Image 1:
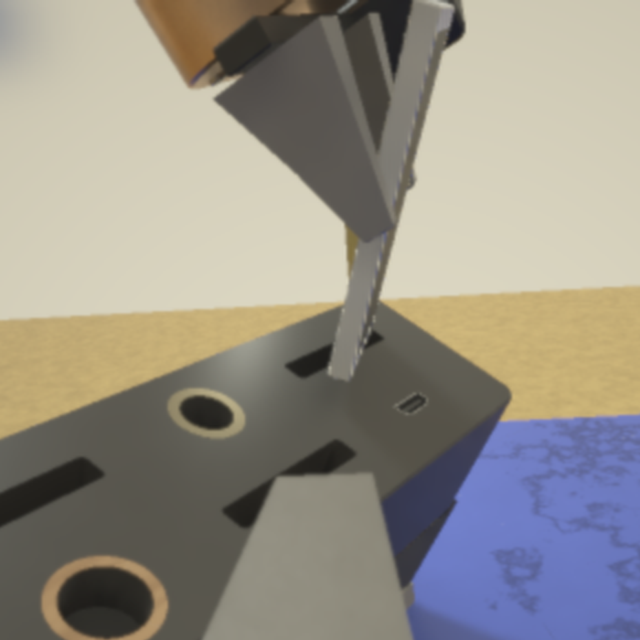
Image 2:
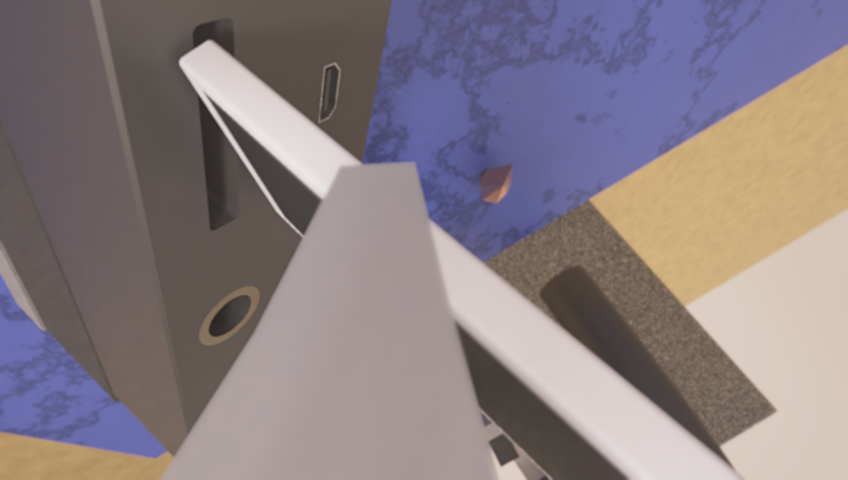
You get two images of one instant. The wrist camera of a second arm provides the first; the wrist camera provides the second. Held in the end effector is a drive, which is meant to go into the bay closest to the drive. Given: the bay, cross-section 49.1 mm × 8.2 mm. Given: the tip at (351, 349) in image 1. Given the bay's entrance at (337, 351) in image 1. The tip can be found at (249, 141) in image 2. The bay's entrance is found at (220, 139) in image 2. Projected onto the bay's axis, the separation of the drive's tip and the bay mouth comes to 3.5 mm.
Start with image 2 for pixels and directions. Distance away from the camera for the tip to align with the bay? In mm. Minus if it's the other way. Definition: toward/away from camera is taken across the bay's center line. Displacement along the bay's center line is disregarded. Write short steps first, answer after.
Image 2: tip at (249, 141), bay at (220, 139)
Image 1: tip at (351, 349), bay at (337, 351)
Let g be the gap along the axis, d the offset away from image 2's camera, and s the offset downward in image 2
s ≈ -3.3 mm
In image 2 it looks 4.5 mm out along the axis: 0.77 g + 0.64 d + 0.01 s = 4.5
In image 1 it looks 1.9 mm out along the axis: 0.87 g - 0.48 d - 0.11 s = 1.9
Solving: g = 3.4 mm, d = 3.0 mm
So: -3.0
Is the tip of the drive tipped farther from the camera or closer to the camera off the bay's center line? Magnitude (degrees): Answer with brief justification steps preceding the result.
If it were straight, the drive would be seen about 53° from end-on
It's seen about 46° from end-on
Its tail end leans 53 - 46 = 7° closer to the camera, so its tip points farther from the camera
So: Farther, 7°
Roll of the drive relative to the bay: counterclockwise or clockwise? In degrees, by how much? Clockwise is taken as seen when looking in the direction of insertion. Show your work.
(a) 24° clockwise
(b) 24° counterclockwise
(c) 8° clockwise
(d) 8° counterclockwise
Across its tip, its midline runs from (238, 149) to (261, 132)
Matched to the bay, that would run from (237, 145) to (262, 137)
So it's rolled about 24° counterclockwise
So: b
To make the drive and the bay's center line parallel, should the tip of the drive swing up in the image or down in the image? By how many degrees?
Down, 5°
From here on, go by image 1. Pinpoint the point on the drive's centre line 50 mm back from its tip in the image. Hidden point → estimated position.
(390, 189)
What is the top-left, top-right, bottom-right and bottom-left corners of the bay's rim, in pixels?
(281, 365), (368, 326), (386, 338), (302, 380)
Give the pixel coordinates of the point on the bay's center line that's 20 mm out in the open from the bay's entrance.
(357, 297)
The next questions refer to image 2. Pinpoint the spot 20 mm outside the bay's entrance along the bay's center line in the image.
(290, 193)
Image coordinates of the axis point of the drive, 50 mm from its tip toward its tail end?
(419, 297)
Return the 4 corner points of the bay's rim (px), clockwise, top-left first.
(191, 26), (233, 15), (239, 216), (210, 233)
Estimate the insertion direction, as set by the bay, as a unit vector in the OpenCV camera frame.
[-0.78, -0.56, 0.28]
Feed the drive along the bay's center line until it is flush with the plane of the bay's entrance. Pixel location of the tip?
(238, 132)
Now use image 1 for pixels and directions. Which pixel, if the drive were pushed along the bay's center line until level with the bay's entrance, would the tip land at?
(347, 358)
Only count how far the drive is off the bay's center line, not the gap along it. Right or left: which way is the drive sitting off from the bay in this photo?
right
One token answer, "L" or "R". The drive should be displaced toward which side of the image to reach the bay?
L
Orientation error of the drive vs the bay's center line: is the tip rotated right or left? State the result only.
Right
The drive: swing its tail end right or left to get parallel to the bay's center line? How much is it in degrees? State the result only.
Right, 6°
